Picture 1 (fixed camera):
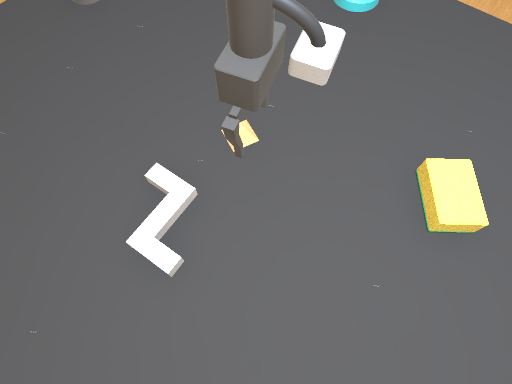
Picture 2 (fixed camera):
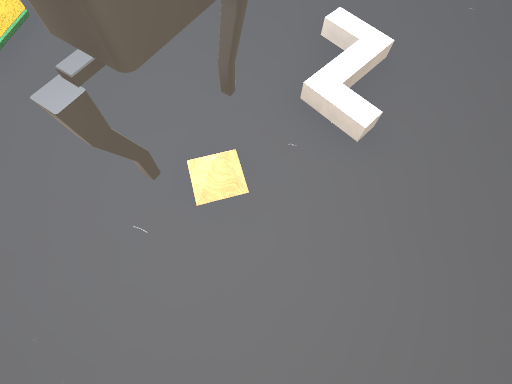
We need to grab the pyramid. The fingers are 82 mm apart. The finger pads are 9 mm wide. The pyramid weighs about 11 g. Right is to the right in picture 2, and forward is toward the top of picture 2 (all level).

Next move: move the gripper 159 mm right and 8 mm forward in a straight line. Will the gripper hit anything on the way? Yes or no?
No
